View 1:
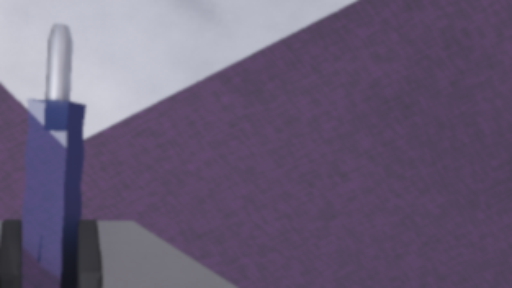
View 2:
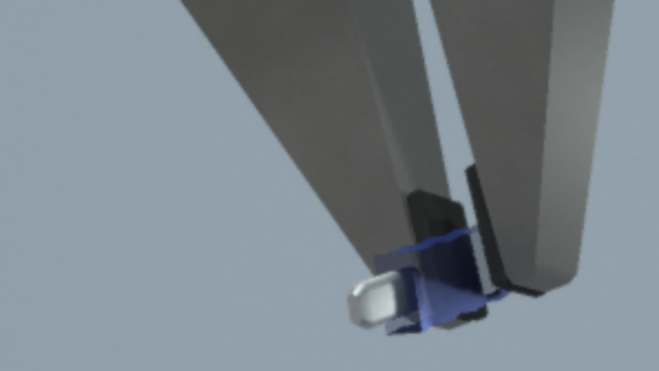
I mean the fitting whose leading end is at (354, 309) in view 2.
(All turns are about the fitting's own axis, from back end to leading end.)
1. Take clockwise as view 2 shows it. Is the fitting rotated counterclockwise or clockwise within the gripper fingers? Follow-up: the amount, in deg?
15° clockwise

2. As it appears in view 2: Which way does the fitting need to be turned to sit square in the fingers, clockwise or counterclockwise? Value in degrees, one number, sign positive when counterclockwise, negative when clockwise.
15
